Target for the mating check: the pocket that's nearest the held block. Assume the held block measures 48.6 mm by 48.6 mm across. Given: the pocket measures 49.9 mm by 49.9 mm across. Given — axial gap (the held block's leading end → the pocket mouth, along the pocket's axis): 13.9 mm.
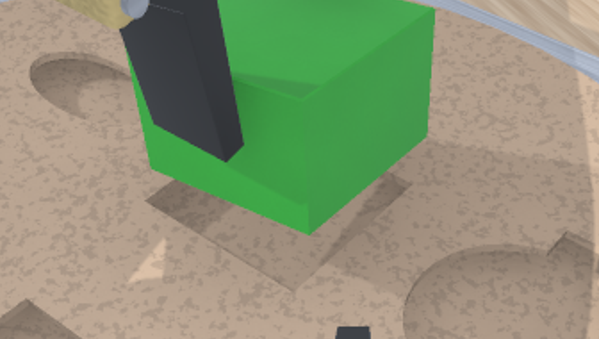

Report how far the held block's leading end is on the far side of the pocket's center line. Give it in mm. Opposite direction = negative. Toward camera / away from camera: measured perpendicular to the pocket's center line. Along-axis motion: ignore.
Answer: -2

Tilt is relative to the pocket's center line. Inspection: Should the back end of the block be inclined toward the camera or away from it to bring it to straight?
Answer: The back end should be inclined 7° toward the camera.

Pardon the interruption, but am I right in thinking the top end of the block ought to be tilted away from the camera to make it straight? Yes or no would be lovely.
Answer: No

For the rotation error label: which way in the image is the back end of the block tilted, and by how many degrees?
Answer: Left, 3°

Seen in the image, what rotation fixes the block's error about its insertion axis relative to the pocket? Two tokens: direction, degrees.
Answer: clockwise 2

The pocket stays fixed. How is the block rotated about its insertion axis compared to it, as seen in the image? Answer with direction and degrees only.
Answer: counterclockwise 2 degrees

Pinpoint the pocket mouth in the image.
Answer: [280, 192]

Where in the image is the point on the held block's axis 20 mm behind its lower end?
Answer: [284, 76]

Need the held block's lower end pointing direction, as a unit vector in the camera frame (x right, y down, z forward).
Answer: [0.05, 0.68, 0.73]

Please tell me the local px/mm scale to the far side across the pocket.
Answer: 2.6

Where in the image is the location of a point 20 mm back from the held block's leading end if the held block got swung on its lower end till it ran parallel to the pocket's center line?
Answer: [290, 82]

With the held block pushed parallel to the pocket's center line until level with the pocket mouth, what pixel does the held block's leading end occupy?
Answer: [290, 197]
